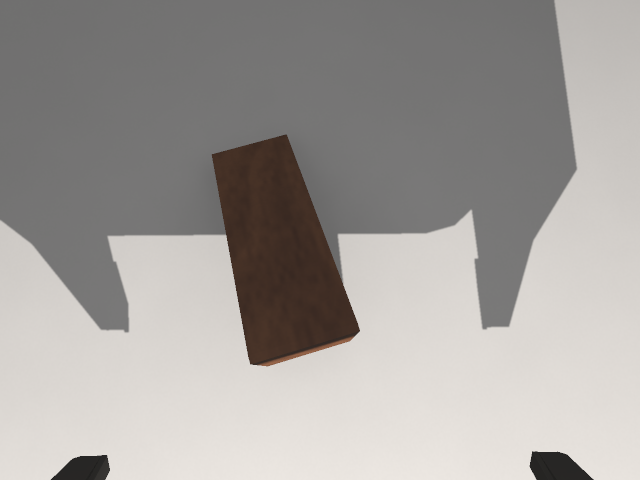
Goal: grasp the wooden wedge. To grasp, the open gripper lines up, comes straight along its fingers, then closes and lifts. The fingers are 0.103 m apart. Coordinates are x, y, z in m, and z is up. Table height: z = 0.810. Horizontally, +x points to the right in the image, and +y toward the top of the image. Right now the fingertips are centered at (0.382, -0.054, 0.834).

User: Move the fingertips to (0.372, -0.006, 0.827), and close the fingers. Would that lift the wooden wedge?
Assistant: Yes.
